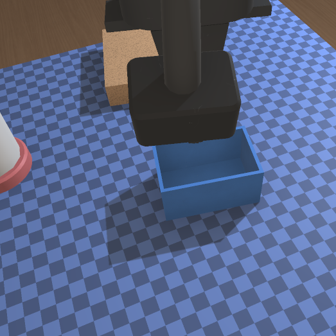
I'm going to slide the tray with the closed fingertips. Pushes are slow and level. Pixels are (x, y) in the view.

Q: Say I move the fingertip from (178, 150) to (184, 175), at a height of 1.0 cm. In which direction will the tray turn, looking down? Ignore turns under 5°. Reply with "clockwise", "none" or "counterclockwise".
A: counterclockwise
